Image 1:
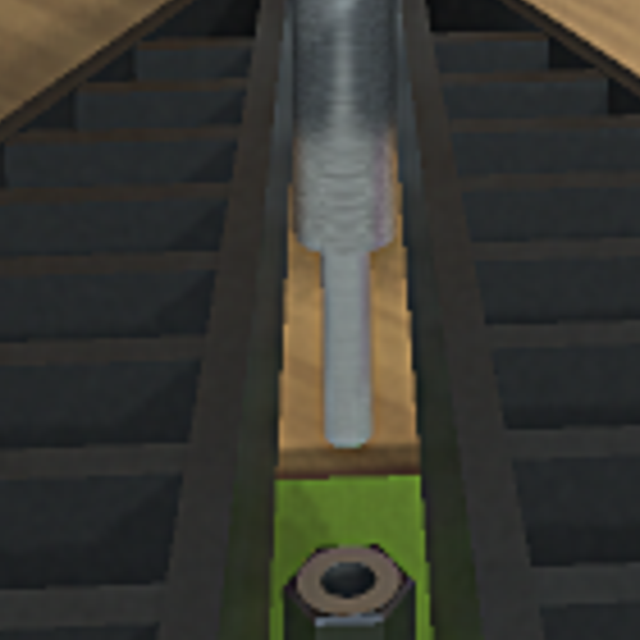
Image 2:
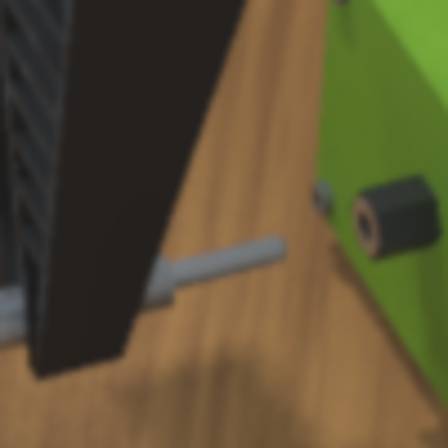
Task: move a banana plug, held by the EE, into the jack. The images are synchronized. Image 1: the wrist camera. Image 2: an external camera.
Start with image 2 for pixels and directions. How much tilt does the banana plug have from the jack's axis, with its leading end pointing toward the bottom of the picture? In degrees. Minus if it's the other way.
0
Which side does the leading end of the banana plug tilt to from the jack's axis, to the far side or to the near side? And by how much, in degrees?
0°
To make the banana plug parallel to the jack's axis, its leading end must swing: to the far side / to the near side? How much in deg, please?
0°
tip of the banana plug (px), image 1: x=348, y=438
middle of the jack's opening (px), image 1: x=348, y=580
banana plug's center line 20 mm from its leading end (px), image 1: x=345, y=206
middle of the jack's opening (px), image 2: x=365, y=226
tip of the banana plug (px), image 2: x=282, y=247
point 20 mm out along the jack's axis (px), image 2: x=235, y=260
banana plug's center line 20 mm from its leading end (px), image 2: x=151, y=281
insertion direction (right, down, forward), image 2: [0.92, -0.28, 0.27]
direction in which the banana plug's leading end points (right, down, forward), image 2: [0.92, -0.27, 0.27]
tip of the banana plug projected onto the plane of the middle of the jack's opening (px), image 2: x=365, y=225
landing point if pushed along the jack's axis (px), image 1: x=349, y=580
